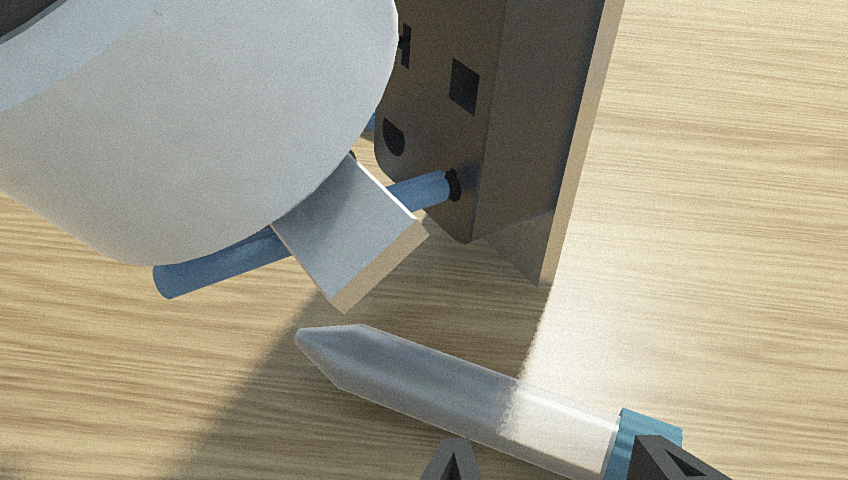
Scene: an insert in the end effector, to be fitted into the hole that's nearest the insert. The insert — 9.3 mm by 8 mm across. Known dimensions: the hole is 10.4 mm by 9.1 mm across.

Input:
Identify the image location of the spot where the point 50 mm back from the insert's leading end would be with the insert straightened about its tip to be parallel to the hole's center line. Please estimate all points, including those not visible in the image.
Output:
(274, 240)
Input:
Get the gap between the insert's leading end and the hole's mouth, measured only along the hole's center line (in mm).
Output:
3.7 mm
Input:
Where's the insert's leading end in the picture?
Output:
(440, 187)
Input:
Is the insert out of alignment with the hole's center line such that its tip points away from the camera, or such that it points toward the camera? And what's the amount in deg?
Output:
away, 14 degrees
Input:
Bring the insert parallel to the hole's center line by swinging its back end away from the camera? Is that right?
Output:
yes
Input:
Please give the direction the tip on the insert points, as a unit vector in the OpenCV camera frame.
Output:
[0.68, -0.28, 0.67]
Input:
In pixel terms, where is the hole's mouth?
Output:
(451, 186)
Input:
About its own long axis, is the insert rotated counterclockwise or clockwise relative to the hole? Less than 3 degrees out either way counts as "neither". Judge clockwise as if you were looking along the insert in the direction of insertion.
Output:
neither
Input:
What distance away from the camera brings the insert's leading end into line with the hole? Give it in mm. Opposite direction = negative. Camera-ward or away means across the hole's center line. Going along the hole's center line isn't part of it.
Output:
0.0
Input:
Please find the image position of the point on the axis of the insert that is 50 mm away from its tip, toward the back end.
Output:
(295, 236)
